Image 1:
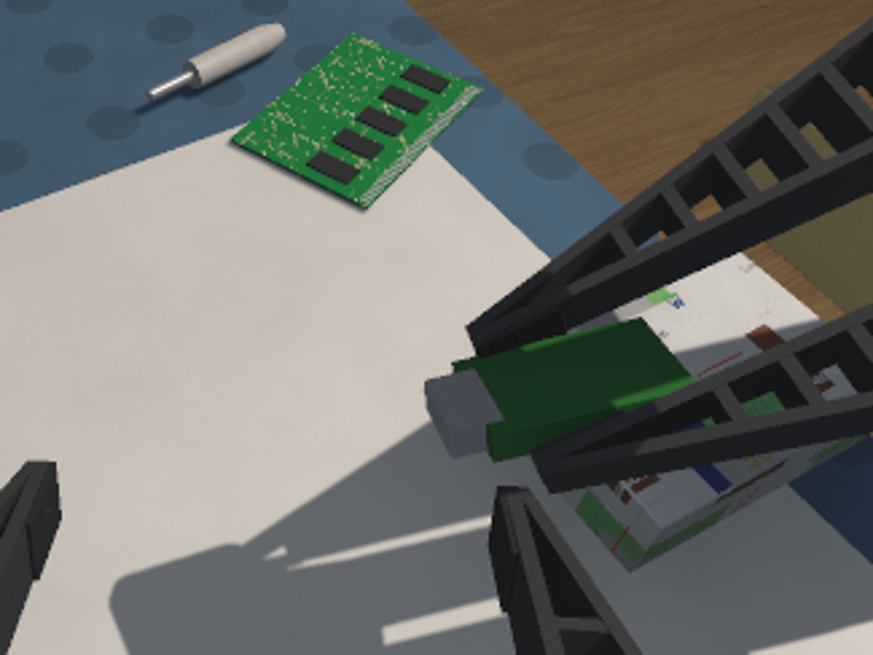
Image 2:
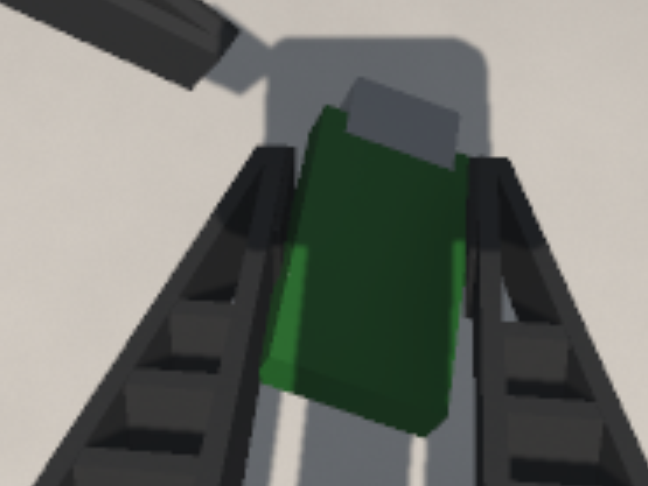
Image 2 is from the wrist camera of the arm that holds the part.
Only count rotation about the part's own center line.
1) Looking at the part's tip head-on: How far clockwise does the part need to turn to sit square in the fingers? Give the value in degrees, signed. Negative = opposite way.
21
